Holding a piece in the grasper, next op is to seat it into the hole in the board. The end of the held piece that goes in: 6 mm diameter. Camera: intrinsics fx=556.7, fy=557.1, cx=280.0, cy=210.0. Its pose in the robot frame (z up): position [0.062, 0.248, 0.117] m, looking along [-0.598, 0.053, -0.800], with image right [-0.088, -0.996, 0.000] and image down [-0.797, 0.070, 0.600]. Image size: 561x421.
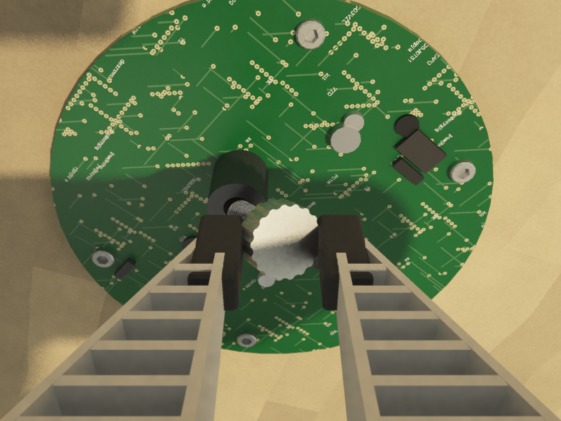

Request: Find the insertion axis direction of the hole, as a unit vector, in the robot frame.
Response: [0.00, 0.00, -1.00]

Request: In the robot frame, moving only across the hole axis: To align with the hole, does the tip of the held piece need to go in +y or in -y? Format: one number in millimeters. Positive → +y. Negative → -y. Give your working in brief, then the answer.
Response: Move right ≈ -0.6 mm, along [-0.21, -0.98, 0.00]
Move away from the camera ≈ 0.1 mm, along [-0.98, 0.21, 0.00]
y: -0.6 × -0.98 + 0.1 × 0.21 = 0.6 mm
=> 0.6

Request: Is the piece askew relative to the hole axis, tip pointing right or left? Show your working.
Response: Tip at (239, 212)
20 mm back along its center line: (276, 236)
If it were straight, that would be at (233, 275)
The difference has a component of 38.3 px right
At about 5.23 px/mm, that's 38.3 / 5.23 = 7.3 mm
Its back end leans asin(7.3 / 20) = 21° that way, so its tip points left
=> Left

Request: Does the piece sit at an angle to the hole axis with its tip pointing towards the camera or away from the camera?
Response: Away

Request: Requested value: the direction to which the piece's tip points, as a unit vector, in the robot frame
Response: [-0.32, 0.44, -0.84]

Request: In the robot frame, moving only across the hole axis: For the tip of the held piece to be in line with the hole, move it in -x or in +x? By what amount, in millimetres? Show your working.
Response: Move right ≈ -0.6 mm, along [-0.21, -0.98, 0.00]
Move away from the camera ≈ 0.1 mm, along [-0.98, 0.21, 0.00]
x: -0.6 × -0.21 + 0.1 × -0.98 = 0.0 mm
=> 0.0 mm
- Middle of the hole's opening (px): (237, 208)
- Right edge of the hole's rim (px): (251, 209)
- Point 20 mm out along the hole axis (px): (230, 269)
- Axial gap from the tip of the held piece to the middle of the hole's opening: 1.6 mm
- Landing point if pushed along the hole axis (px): (240, 208)
